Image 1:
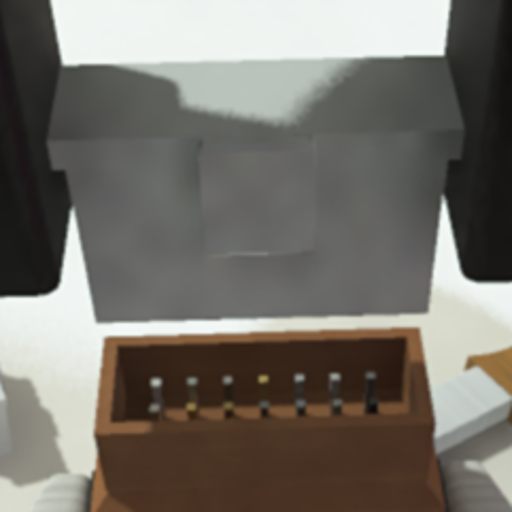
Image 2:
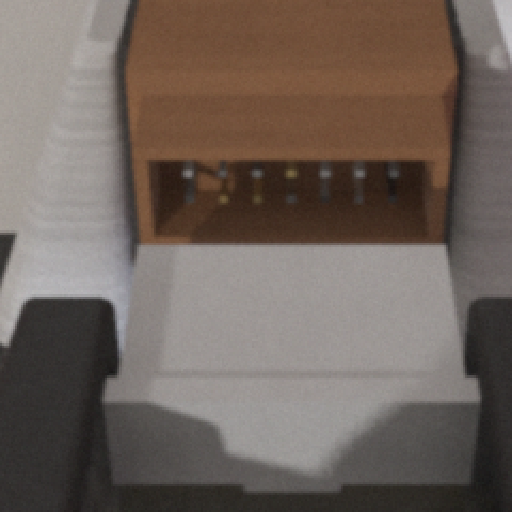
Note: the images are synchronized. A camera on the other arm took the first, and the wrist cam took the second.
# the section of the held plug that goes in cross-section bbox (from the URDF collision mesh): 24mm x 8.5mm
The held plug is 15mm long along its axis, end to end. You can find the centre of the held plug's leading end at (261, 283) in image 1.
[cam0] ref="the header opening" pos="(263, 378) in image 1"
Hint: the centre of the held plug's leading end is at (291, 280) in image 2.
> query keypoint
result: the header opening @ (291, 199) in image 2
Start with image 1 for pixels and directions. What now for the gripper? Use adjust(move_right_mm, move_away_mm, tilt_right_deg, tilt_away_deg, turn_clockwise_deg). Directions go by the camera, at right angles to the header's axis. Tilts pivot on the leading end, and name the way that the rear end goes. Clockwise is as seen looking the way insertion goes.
adjust(0.0, -0.2, 0, 0, 0)
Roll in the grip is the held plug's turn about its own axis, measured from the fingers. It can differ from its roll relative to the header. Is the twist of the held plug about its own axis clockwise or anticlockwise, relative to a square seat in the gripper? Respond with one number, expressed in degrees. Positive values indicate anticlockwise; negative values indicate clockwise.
0
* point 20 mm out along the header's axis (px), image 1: (256, 159)
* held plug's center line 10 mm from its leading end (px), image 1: (257, 164)
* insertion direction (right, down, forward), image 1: [0.01, 0.61, 0.79]
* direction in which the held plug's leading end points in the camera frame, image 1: [0.01, 0.61, 0.79]
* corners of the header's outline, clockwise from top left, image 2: (147, 159), (435, 159), (428, 236), (153, 236)
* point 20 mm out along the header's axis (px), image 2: (291, 392)
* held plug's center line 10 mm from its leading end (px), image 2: (291, 385)
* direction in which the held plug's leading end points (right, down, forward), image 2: [0.00, -0.52, 0.85]
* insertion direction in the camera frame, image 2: [0.00, -0.52, 0.85]
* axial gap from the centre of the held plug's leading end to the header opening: 9 mm
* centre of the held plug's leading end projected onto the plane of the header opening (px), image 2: (291, 197)
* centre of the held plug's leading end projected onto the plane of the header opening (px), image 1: (264, 377)
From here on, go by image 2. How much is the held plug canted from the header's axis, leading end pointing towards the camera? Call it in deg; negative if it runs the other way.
0
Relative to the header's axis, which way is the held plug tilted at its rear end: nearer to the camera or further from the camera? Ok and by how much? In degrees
0°
